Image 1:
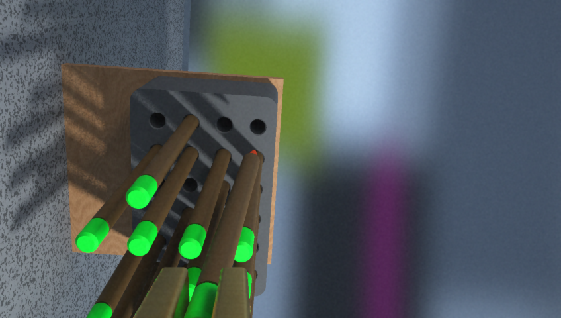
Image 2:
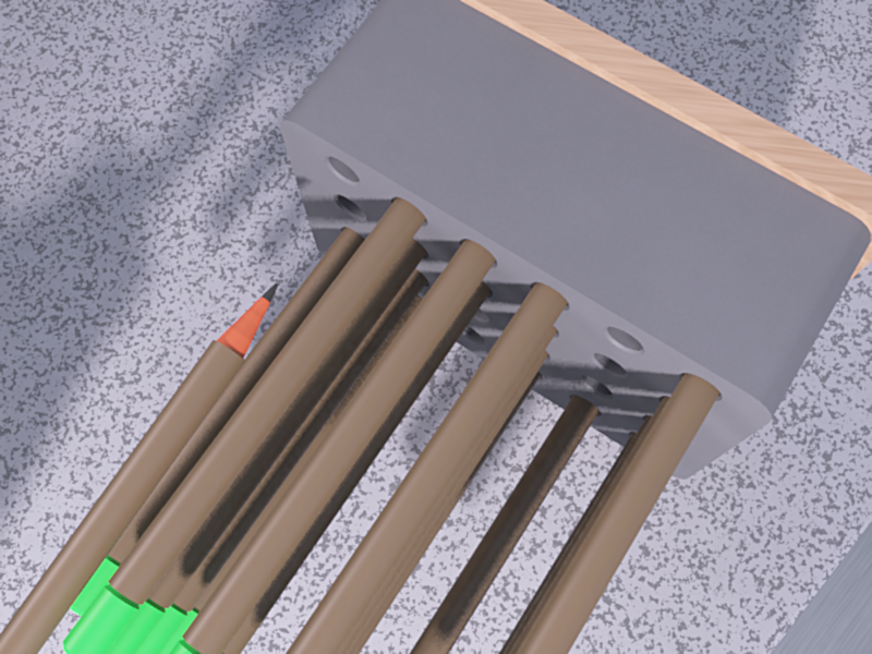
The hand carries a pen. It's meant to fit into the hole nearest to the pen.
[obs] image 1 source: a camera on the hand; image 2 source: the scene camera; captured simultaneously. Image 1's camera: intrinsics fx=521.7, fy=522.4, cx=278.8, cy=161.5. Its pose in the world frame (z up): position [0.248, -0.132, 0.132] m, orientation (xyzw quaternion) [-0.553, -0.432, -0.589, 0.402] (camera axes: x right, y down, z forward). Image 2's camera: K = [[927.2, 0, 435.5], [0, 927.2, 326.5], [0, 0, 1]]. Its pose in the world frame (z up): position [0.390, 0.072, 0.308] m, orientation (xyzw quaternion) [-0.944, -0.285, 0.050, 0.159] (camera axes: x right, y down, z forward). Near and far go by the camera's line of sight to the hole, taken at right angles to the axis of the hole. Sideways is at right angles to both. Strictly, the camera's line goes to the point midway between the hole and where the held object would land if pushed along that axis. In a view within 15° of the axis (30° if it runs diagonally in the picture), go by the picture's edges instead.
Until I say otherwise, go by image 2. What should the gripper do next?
Tilt the pen's rear end 2° left, pivoting on its leading end. Move the pen 4 mm left and 2 mm away from the camera. Then slide it straight in.
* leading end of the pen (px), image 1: (254,149)
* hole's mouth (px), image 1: (257,127)
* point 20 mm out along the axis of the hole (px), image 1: (255,136)
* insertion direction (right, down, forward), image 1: [0.00, -0.30, 0.95]
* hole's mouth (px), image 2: (342,171)
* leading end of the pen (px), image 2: (277,283)
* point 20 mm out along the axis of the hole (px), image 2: (289,239)
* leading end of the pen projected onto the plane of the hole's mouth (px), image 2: (357,180)
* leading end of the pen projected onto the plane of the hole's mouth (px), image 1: (257,134)
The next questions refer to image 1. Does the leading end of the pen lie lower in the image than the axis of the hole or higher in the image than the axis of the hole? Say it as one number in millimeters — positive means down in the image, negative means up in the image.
4
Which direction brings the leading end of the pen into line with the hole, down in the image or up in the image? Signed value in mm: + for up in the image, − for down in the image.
4
